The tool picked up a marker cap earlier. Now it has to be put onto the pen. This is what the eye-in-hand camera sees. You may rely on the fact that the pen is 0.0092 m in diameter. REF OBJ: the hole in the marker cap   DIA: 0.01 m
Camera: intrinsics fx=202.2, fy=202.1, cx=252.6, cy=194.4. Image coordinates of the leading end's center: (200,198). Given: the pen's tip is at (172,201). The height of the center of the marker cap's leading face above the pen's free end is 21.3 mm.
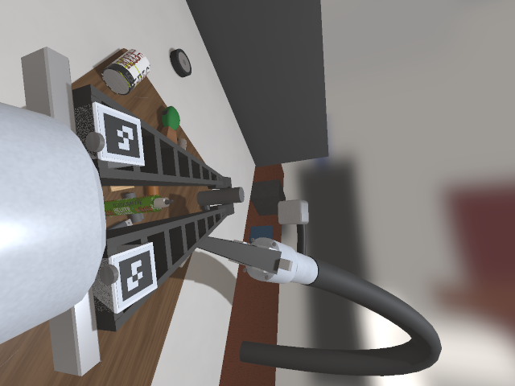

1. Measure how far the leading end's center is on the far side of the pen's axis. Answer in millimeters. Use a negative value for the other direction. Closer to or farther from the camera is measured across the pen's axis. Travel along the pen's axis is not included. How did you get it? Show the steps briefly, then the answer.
Leading end at (200,198), pen at (172,201)
Gap along the axis ≈ 21.3 mm
Pushed straight on, it lands at (180,200)
Its miss has a component of 8.1 px farther from the camera
Scale that way ≈ 0.75 px/mm
Offset = 8.1 / 0.75 = 10.8 mm
Final answer: 10.8
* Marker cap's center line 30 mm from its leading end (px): (231,195)
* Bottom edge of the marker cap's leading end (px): (201,206)
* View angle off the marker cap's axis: 59°
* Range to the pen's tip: 19.2 cm
